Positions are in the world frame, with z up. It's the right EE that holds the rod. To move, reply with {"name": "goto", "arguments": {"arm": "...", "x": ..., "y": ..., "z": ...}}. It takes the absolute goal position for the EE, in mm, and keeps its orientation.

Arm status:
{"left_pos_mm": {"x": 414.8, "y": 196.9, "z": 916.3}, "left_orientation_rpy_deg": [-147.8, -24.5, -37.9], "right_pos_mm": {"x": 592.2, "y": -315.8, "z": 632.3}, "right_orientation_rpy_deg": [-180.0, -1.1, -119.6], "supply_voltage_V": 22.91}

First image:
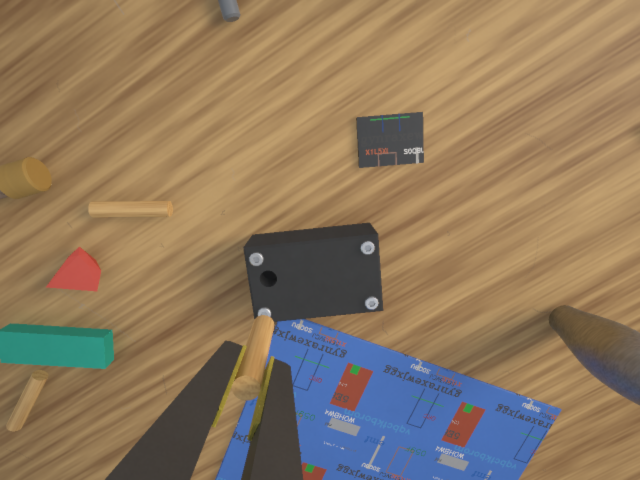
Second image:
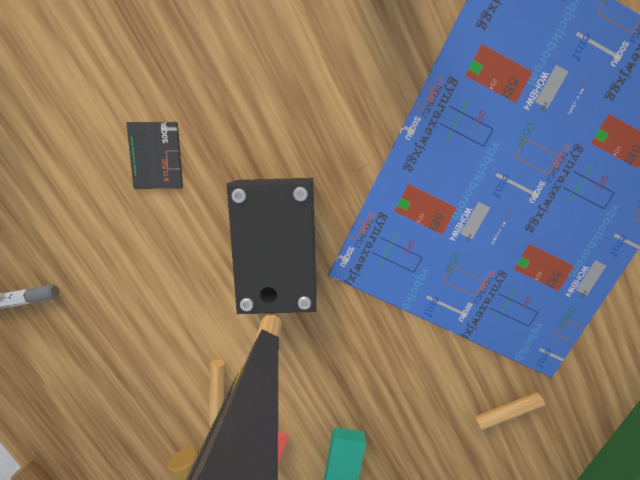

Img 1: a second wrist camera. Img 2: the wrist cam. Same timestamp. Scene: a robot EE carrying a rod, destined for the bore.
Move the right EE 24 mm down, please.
{"name": "goto", "arguments": {"arm": "right", "x": 592.2, "y": -315.8, "z": 608.3}}
